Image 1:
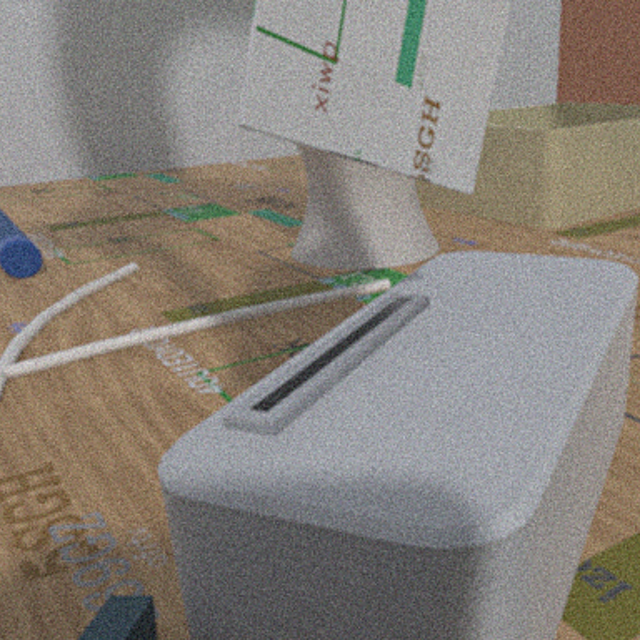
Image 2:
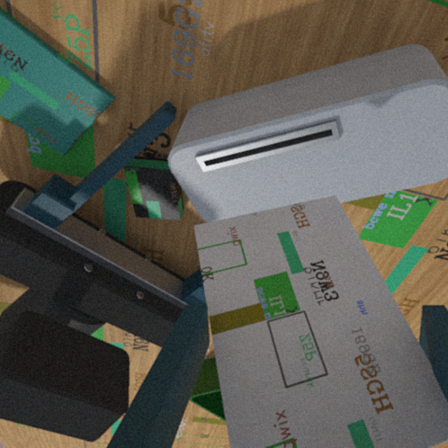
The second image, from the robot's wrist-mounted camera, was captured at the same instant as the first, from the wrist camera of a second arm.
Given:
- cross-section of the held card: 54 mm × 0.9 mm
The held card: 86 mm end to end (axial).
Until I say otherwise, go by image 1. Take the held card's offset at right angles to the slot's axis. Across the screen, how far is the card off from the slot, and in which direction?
7 mm to the right
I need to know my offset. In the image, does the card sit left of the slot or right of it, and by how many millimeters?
Right of it, 7 mm
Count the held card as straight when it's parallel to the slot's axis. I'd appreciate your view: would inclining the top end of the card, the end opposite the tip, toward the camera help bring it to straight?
Yes
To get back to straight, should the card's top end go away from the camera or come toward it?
Toward
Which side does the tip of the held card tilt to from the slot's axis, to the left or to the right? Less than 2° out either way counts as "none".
Left
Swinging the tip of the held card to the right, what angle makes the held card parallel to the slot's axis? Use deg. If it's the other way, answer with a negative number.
13
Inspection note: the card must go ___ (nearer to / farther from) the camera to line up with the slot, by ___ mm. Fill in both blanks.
Farther from, 3 mm
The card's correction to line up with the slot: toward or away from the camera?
Away
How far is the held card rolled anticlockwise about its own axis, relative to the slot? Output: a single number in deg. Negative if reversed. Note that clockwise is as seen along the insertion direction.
-16
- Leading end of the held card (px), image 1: (376, 166)
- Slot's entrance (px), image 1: (345, 343)
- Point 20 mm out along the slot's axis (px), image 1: (337, 228)
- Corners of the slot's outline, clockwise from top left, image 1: (248, 409), (399, 296), (413, 297), (267, 412)
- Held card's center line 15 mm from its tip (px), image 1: (394, 63)
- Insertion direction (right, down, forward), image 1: [0.03, 0.91, 0.42]
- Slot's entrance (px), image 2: (266, 148)
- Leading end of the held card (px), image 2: (267, 210)
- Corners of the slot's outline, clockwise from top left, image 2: (202, 161), (331, 128), (333, 135), (206, 166)
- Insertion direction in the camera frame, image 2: [0.00, -0.67, 0.74]
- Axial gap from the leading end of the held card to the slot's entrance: 30 mm
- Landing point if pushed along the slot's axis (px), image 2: (271, 162)
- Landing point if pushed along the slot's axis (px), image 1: (385, 348)
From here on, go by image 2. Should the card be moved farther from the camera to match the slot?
No
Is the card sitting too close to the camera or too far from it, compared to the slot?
Too far
